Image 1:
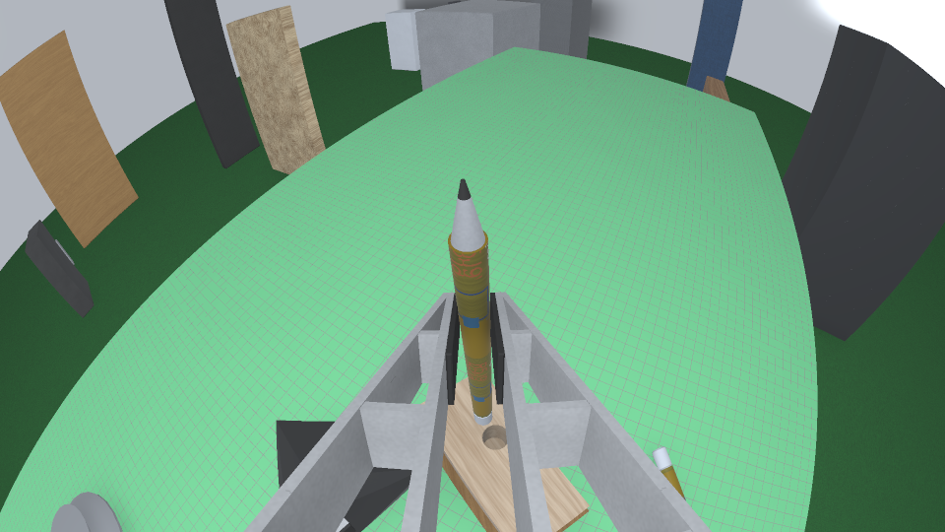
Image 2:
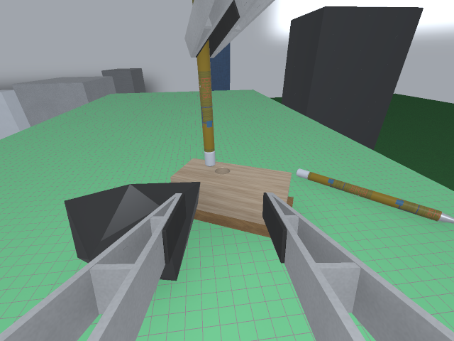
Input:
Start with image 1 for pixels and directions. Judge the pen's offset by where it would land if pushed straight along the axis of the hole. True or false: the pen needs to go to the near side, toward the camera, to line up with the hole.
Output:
True

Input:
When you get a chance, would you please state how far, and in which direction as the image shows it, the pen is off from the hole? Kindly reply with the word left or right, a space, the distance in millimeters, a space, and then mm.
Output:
left 6.4 mm

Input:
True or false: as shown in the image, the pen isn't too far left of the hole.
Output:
False

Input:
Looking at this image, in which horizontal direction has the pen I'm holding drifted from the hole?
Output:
To the left.
